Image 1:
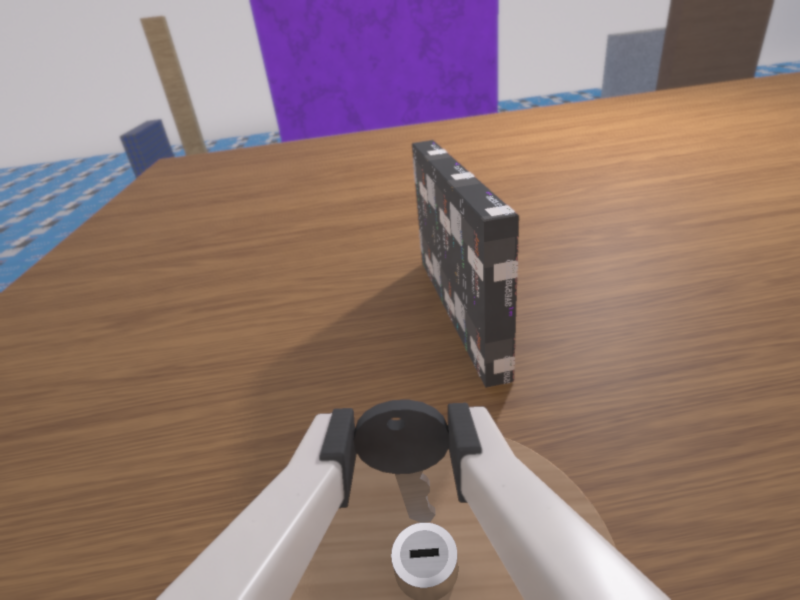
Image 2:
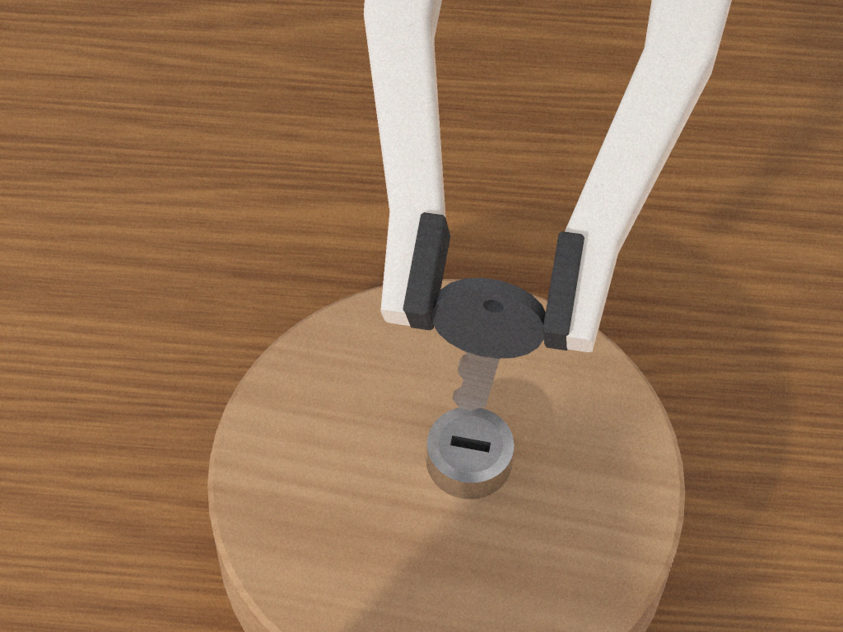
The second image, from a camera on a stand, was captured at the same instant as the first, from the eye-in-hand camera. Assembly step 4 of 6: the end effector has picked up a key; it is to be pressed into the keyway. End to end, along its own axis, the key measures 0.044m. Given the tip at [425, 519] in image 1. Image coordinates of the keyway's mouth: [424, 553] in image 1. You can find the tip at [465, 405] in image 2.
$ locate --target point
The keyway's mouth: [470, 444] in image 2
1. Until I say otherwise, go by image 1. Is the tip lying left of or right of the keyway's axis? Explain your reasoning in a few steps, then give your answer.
Tip at [425, 519], keyway at [424, 553]
Gap along the axis ≈ 16.2 mm
Pushed straight in, it lands at [430, 552]
Its miss has a component of 5.9 px right
Scale that way ≈ 3.43 px/mm
Offset = 5.9 / 3.43 = 1.7 mm
Answer: Right
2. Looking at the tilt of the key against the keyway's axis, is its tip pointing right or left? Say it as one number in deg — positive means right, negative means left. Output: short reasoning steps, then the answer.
Tip at [425, 519]
30 mm back along its center line: [404, 447]
If it were straight, that would be at [416, 443]
The difference has a component of 12.6 px left
At about 4.18 px/mm, that's 12.6 / 4.18 = 3.0 mm
Its tail end leans asin(3.0 / 30) = 6° that way, so its tip points right
Answer: 6
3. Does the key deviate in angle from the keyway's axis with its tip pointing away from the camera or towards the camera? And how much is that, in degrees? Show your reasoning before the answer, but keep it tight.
Tip at [425, 519]
30 mm back along its center line: [404, 447]
If it were straight, that would be at [416, 443]
The difference has a component of 1.9 px towards the camera
At about 3.28 px/mm, that's 1.9 / 3.28 = 0.6 mm
Its tail end leans asin(0.6 / 30) = 1° that way, so its tip points away from the camera
Answer: Away, 1°
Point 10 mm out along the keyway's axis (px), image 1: [421, 532]
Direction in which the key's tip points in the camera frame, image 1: [0.20, 0.82, 0.54]
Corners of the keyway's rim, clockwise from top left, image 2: [452, 435], [491, 442], [488, 452], [449, 445]
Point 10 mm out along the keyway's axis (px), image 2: [472, 421]
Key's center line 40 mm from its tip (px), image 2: [494, 299]
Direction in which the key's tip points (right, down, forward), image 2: [-0.12, 0.55, 0.83]
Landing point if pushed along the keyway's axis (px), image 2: [462, 442]
